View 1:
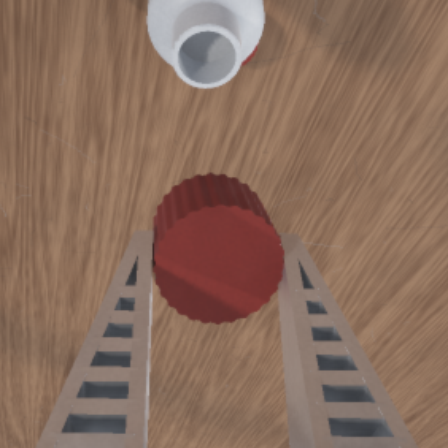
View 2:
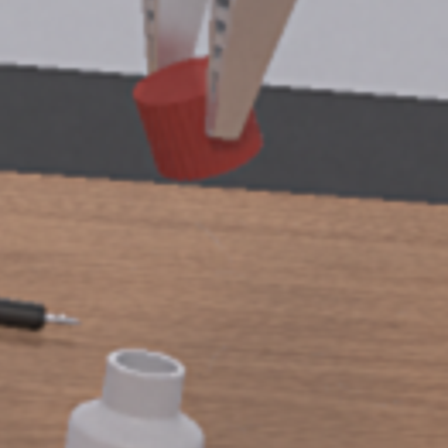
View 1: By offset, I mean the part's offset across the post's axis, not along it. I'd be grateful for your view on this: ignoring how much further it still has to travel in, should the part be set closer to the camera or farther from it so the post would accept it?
closer
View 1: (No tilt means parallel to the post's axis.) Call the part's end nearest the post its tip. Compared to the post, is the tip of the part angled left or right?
Left.
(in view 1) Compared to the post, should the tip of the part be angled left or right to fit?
Right.
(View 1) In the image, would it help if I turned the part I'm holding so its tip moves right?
Yes
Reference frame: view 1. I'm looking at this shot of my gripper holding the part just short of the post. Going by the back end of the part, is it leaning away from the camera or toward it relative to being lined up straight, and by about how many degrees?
Toward the camera, 25.7°
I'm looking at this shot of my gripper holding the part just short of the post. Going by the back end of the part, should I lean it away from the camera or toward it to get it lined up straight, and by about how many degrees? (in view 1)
Away from the camera, 25.7°
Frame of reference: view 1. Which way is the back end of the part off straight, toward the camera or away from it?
Toward the camera, by 25.7°.
